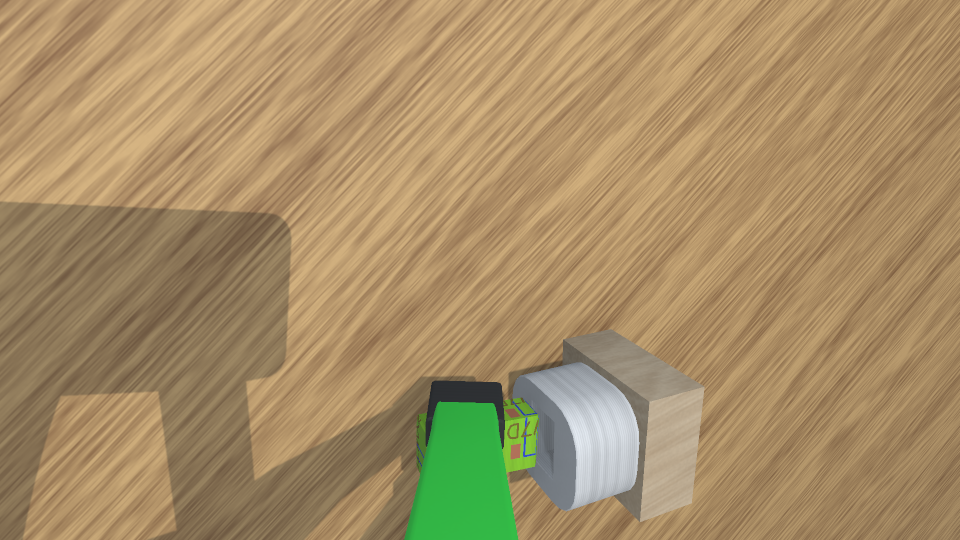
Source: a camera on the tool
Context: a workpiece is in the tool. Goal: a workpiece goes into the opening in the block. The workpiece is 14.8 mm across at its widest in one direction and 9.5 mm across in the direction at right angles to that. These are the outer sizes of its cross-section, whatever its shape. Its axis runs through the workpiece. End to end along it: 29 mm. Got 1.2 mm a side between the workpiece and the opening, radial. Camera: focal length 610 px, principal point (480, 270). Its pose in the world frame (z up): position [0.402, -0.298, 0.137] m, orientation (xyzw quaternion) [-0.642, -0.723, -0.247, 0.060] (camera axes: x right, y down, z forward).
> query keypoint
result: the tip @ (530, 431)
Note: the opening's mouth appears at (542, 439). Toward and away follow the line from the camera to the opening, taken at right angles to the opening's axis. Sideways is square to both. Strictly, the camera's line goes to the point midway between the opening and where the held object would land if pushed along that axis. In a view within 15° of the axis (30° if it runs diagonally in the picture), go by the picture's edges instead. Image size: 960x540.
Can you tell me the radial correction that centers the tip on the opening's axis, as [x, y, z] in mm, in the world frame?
[1.4, 0.3, 2.8]
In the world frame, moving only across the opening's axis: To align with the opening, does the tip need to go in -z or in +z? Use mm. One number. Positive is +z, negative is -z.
2.8
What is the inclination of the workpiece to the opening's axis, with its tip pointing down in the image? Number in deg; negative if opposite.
4
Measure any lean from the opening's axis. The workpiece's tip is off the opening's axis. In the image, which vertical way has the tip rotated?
Down
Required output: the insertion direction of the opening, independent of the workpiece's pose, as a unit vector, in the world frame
[-0.20, 0.98, 0.00]
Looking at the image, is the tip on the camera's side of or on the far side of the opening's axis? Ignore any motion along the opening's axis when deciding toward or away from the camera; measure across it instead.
Far side
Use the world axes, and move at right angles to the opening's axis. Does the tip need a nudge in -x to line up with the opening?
No
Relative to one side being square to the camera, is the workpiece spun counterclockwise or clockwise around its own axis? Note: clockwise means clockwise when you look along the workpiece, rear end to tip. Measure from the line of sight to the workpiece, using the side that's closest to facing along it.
Clockwise
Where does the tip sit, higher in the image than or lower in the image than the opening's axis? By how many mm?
Higher, 2.8 mm
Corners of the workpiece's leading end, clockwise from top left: (524, 399), (539, 415), (535, 463), (521, 445)
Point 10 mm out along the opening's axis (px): (507, 449)
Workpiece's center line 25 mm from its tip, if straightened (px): (439, 456)
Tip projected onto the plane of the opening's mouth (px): (536, 429)
